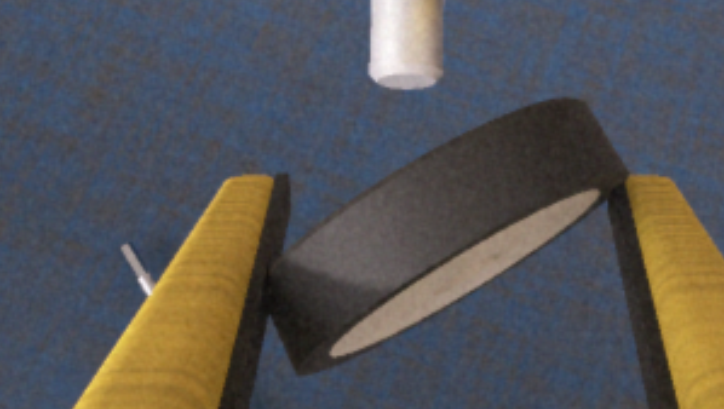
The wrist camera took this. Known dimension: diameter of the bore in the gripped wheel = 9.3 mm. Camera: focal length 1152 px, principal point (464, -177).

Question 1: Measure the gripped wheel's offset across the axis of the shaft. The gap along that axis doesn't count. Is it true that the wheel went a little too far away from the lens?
Yes
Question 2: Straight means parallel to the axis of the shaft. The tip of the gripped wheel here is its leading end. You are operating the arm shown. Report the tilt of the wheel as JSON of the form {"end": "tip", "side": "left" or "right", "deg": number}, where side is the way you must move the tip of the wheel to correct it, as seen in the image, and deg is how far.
{"end": "tip", "side": "right", "deg": 29}
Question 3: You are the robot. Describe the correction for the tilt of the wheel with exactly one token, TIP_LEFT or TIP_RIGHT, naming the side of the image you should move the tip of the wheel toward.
TIP_RIGHT
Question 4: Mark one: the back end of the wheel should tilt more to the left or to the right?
left
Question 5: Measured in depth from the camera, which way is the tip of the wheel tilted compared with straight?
Away from the camera
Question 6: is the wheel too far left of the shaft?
no
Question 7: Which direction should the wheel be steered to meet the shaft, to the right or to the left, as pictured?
It should be steered to the left.
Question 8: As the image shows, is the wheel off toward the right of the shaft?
Yes
